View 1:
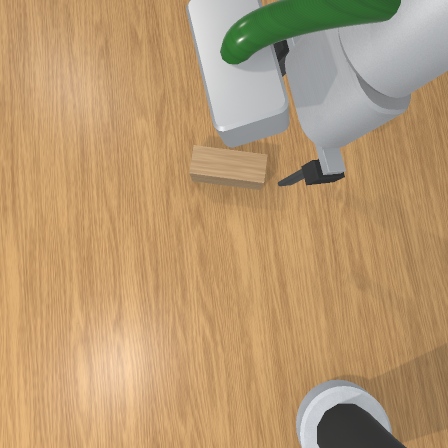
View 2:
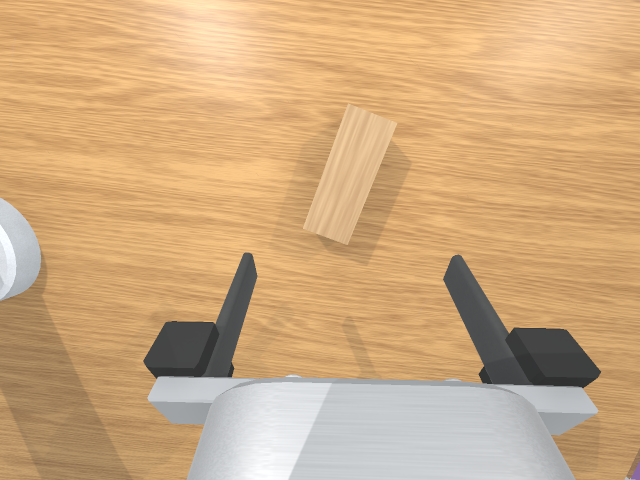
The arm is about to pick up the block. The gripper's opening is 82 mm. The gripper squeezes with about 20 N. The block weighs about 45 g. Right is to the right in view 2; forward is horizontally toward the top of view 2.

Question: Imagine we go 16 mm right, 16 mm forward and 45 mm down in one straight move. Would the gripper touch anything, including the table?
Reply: No.
